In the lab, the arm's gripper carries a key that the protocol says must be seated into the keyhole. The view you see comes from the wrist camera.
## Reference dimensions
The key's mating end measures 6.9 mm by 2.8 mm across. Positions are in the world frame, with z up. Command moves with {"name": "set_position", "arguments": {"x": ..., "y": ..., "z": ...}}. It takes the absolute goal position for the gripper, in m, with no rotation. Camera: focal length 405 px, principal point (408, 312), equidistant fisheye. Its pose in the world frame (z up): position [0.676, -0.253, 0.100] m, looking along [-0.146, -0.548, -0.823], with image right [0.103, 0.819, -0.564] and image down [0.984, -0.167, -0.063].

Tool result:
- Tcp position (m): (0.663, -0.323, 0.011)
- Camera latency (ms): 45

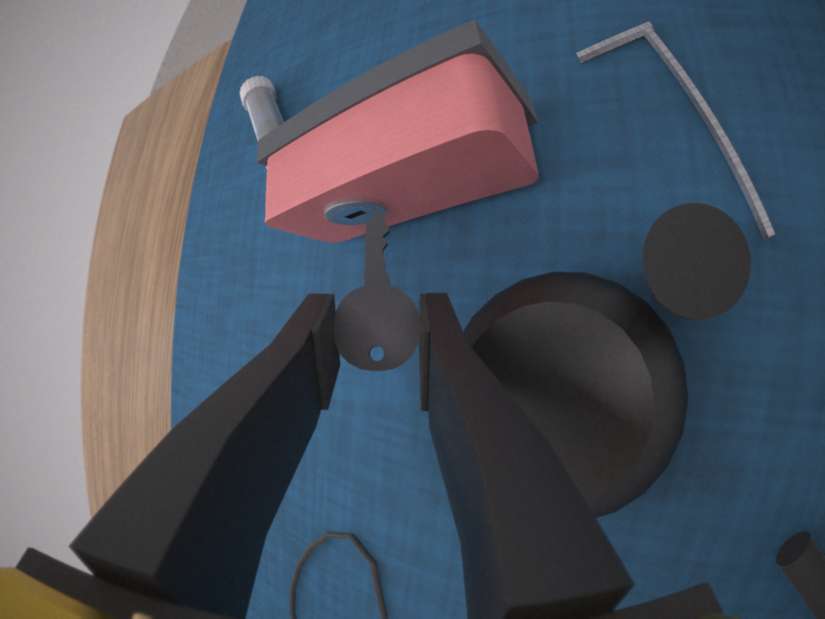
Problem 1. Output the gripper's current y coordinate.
-0.323
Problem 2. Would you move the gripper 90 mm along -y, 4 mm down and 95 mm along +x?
{"name": "set_position", "arguments": {"x": 0.758, "y": -0.413, "z": 0.007}}
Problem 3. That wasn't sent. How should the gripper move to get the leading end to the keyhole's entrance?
{"name": "set_position", "arguments": {"x": 0.655, "y": -0.339, "z": 0.002}}
